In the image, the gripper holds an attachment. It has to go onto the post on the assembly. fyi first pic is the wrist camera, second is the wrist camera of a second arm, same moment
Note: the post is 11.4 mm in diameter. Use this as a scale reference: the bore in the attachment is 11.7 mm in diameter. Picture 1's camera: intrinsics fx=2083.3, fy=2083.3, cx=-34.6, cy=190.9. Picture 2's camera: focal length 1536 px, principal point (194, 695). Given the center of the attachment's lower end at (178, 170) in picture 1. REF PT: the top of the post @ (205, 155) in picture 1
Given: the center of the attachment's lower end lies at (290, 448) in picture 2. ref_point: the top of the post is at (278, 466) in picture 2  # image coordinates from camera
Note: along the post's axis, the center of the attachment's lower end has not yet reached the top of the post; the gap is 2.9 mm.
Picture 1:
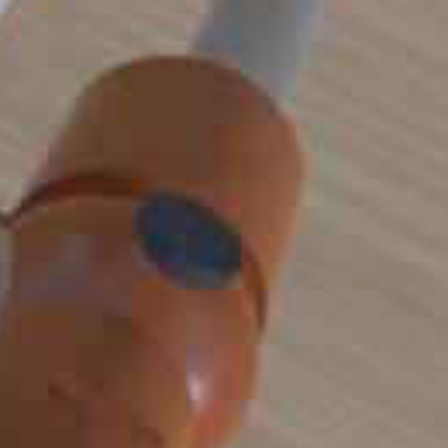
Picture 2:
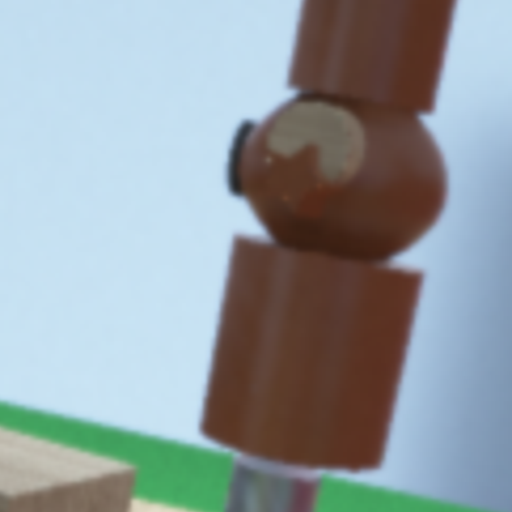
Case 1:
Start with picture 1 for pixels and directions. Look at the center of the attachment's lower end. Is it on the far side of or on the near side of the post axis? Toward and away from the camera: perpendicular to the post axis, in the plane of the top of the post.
Far side

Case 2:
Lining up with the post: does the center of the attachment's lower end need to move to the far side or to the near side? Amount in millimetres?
Near side, 1.0 mm

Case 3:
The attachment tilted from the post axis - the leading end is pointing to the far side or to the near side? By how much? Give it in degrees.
0 degrees

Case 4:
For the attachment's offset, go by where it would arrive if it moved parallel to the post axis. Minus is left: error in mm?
-1.8 mm

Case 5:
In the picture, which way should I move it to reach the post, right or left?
right

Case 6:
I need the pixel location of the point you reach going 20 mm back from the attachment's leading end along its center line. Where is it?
(134, 273)

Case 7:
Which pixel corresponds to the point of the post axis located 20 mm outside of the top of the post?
(165, 256)

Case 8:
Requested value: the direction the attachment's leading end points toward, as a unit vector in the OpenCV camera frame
[0.27, -0.44, 0.86]

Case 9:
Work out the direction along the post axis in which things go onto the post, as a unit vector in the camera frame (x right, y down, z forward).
[0.27, -0.44, 0.85]

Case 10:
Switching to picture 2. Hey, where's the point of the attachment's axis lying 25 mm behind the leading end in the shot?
(331, 240)

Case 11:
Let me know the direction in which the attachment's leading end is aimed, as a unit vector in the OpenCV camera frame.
[-0.18, 0.93, 0.33]

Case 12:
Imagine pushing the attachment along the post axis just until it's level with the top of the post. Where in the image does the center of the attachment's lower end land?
(285, 470)

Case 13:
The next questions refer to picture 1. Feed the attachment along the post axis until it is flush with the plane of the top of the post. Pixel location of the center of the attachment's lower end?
(184, 156)

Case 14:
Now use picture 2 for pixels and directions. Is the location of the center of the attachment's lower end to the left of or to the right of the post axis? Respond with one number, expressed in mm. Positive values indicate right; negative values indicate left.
1.0

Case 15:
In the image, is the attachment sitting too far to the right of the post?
Yes
